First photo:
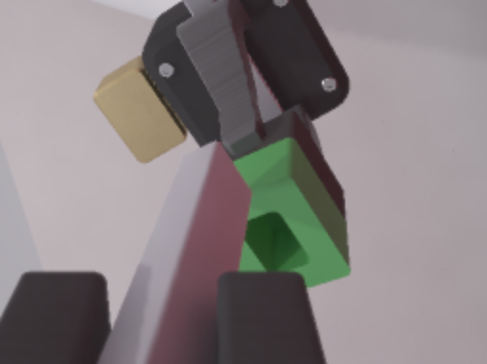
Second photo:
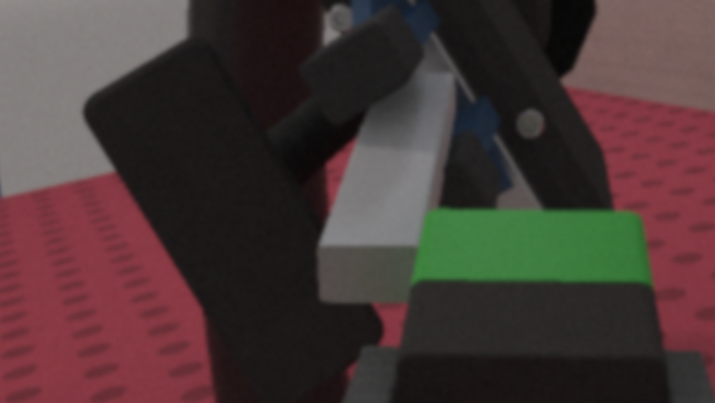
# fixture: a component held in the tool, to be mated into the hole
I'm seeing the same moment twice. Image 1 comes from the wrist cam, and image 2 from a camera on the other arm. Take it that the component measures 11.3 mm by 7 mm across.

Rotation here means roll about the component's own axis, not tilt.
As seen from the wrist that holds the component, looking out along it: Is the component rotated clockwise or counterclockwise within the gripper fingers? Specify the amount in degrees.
counterclockwise, 32°
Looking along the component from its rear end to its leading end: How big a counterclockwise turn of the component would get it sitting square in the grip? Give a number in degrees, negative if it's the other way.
-32
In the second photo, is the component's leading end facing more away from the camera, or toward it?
toward
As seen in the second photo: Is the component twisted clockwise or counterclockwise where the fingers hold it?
clockwise
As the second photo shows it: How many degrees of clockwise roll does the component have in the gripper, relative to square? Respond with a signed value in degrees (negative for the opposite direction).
32
